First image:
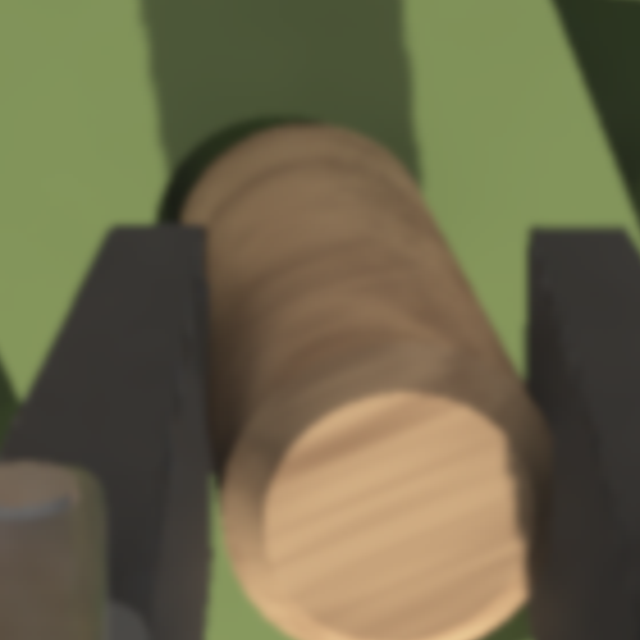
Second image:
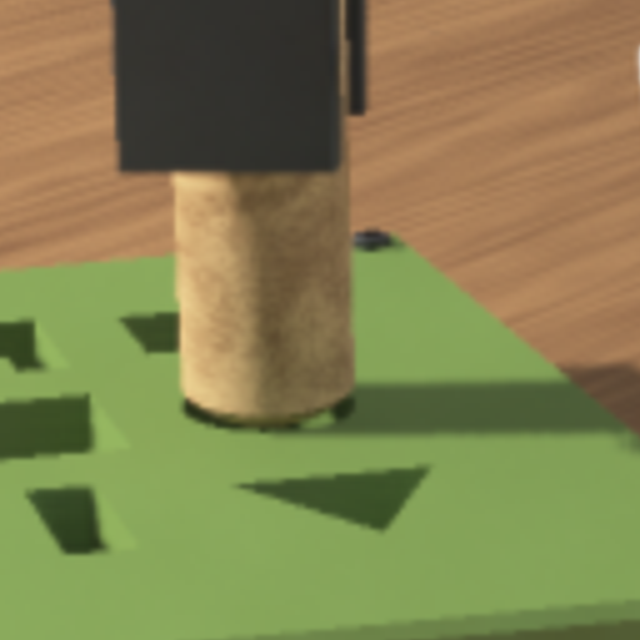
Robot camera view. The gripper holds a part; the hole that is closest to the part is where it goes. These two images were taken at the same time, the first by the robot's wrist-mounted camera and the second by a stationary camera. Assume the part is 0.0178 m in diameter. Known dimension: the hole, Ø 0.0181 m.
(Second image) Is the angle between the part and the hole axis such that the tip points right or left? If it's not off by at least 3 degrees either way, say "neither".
neither
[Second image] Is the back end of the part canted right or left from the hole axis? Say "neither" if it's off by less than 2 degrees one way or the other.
neither
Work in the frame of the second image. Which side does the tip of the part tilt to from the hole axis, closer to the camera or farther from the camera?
farther
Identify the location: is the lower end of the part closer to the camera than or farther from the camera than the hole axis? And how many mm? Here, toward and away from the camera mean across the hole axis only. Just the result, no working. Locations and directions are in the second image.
closer, 2 mm
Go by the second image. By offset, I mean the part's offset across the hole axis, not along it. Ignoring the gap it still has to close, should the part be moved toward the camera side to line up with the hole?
No
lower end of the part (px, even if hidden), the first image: (303, 240)
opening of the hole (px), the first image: (280, 239)
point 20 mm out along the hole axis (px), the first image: (275, 328)
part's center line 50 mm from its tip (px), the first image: (397, 515)
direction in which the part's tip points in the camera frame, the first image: [-0.10, -0.36, 0.93]
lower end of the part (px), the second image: (268, 399)
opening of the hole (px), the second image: (268, 405)
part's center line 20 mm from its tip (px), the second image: (262, 221)
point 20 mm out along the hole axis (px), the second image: (265, 222)
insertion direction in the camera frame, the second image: [0.08, 0.96, 0.28]
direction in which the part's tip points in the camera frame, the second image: [0.12, 0.92, 0.37]
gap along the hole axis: 1 mm
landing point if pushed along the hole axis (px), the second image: (269, 410)
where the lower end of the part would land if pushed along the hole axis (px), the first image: (303, 236)
